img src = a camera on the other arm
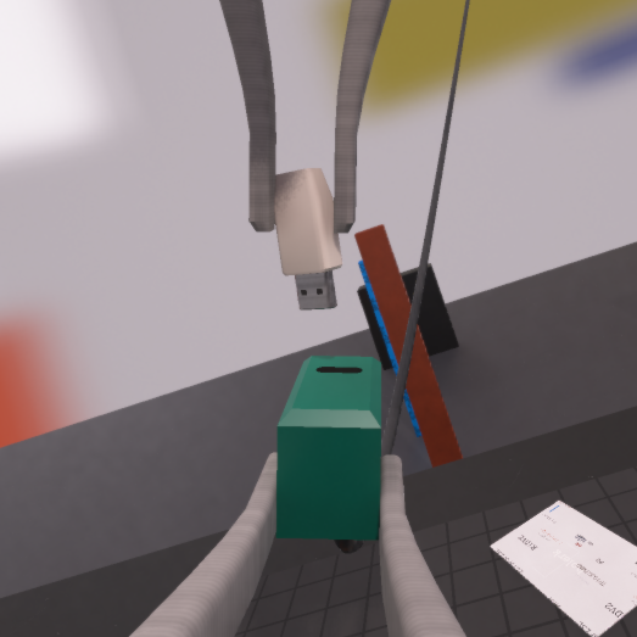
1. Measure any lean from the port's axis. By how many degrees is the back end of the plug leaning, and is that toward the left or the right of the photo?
9°, toward the left.
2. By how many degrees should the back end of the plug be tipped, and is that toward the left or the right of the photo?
9°, toward the right.
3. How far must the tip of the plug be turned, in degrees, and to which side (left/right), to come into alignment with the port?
9 degrees, left
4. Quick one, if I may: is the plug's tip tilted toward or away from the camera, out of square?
Toward
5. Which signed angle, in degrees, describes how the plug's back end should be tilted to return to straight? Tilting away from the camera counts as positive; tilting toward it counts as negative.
-5°
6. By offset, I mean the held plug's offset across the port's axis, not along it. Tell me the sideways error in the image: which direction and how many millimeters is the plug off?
Left, 4.1 mm
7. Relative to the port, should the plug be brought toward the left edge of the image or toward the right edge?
It should be brought toward the right edge.
